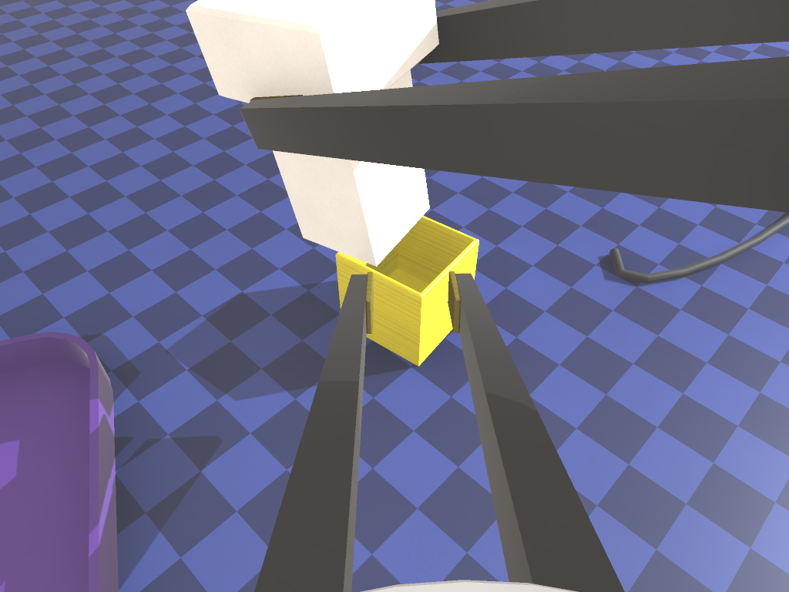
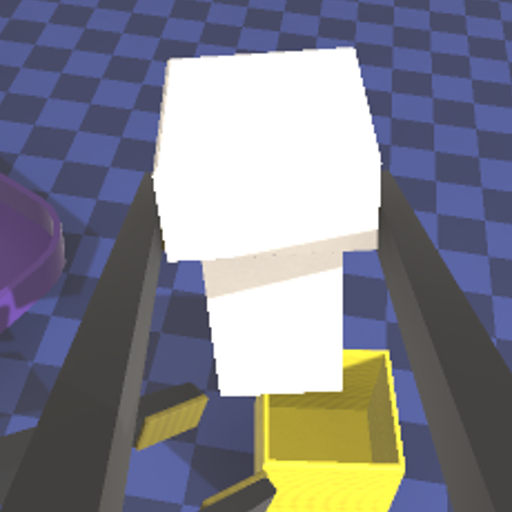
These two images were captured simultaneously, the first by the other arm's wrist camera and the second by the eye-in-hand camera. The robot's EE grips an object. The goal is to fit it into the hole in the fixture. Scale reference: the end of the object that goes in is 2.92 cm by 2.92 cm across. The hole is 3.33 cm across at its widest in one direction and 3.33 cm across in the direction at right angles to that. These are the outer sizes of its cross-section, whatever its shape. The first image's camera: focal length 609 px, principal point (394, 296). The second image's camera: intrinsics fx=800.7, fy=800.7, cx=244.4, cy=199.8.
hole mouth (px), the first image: (408, 246)
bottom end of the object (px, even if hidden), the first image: (367, 225)
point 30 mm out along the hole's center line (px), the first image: (409, 172)
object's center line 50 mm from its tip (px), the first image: (331, 80)
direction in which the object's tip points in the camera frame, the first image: [0.15, 0.67, 0.73]
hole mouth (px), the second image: (330, 403)
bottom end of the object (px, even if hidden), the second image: (278, 349)
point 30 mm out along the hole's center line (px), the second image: (346, 338)
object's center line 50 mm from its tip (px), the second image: (269, 200)
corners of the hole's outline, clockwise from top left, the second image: (267, 348), (384, 353), (399, 464), (268, 459)
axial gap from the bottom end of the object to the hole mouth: 15.9 mm
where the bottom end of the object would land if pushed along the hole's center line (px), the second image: (273, 383)
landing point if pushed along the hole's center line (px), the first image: (368, 263)

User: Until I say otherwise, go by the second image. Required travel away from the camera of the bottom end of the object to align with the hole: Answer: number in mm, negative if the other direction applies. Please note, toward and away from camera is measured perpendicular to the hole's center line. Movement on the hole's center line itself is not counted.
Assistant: -2.3

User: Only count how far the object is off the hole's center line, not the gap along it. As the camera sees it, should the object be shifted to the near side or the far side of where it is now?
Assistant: the near side

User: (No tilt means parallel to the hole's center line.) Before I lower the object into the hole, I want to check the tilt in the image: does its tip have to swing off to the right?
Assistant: No

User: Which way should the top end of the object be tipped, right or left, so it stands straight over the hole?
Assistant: It should be tipped right.

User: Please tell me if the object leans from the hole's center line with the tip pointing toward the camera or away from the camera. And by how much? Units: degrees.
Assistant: toward, 4°

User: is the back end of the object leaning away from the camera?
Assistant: yes
